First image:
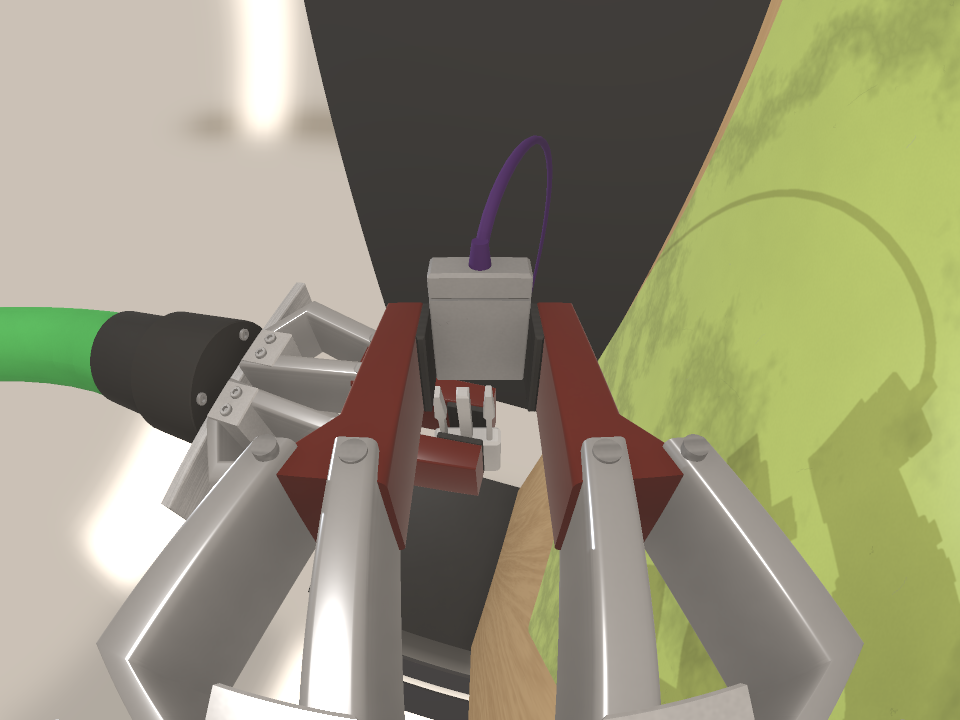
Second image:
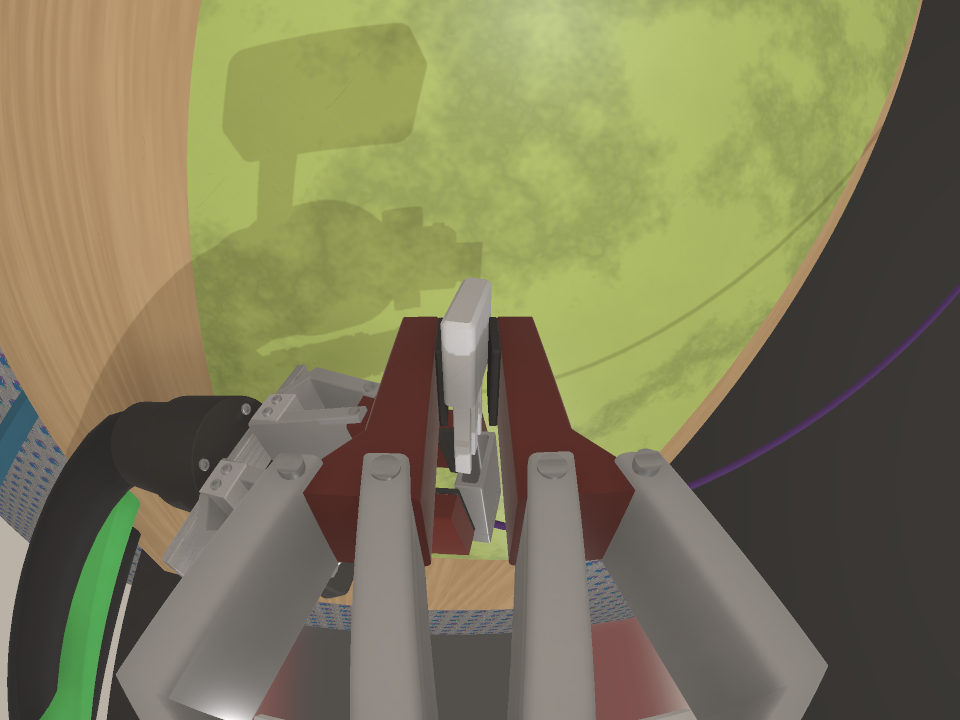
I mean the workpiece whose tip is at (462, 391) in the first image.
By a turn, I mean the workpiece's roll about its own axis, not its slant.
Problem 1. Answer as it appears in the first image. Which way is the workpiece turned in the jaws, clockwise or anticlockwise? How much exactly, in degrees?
anticlockwise, 12°

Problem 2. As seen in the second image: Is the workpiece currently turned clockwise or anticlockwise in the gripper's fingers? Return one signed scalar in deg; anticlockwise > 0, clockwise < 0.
-12

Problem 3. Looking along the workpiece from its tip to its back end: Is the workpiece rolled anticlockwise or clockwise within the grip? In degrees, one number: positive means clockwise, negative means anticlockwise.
-12
